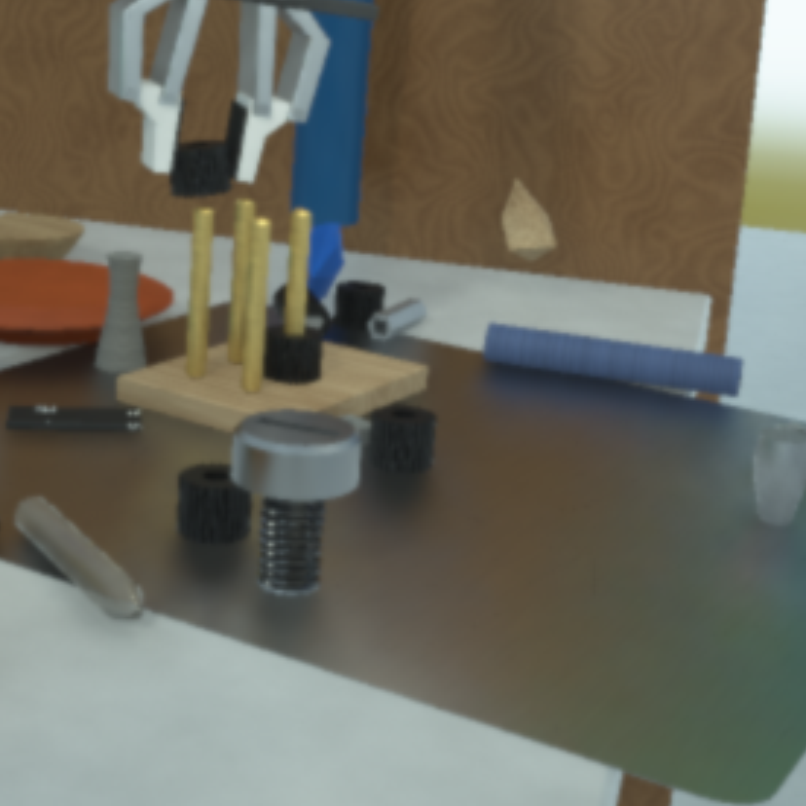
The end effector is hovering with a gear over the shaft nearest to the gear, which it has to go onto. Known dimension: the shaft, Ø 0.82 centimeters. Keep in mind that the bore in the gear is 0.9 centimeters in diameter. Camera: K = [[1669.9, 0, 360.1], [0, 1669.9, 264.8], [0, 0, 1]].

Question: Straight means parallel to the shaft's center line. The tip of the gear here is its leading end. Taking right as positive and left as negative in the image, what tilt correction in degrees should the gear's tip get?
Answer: -8°
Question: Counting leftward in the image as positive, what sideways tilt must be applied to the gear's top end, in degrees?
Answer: -8°
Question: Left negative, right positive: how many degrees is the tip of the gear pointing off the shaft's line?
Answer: 8°
